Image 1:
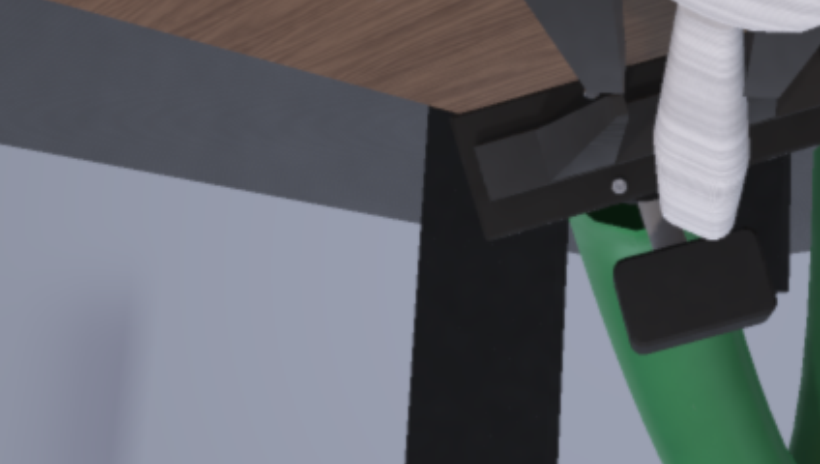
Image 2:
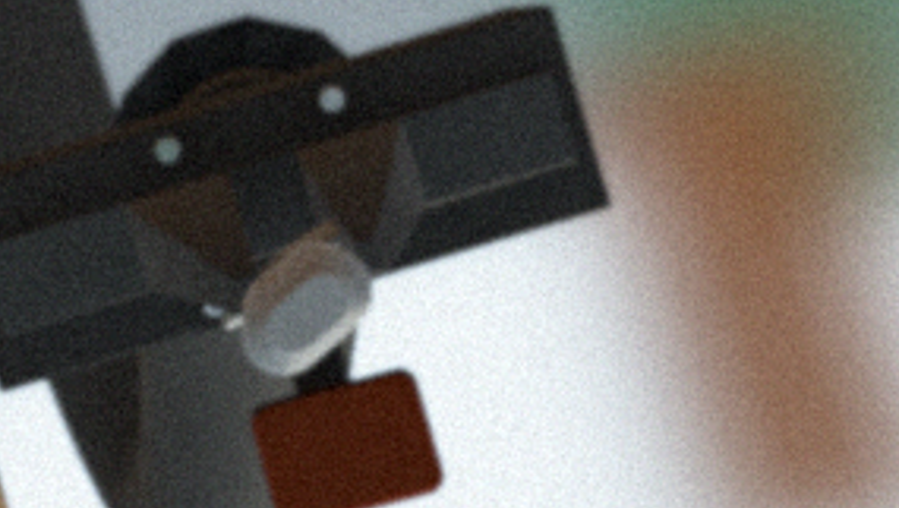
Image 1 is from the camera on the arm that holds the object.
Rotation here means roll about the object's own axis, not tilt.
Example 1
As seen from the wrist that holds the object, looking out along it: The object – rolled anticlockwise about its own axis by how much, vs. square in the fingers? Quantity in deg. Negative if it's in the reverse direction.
-23
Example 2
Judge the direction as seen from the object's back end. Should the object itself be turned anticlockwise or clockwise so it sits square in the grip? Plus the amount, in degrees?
Anticlockwise, 23°
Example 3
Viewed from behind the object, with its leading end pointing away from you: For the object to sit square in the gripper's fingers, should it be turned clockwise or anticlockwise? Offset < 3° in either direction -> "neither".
Anticlockwise
